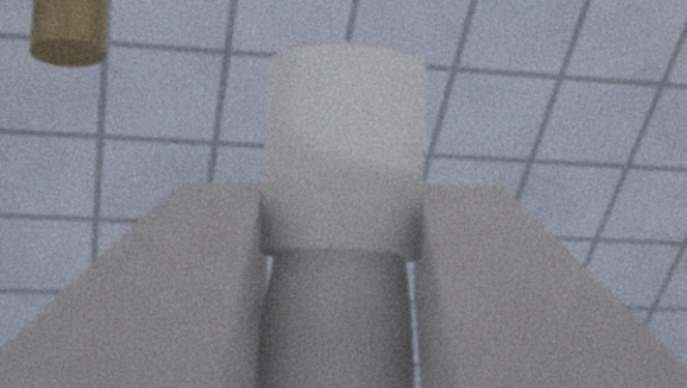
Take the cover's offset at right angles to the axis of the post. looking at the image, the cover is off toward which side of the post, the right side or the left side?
the right side
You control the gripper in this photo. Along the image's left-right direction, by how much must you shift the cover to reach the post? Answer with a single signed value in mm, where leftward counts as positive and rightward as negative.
+23 mm
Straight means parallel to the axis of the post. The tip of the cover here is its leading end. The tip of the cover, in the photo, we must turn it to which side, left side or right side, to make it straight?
left
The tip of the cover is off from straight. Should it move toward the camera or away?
away
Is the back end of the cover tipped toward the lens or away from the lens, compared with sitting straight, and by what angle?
Away from the lens, 7°
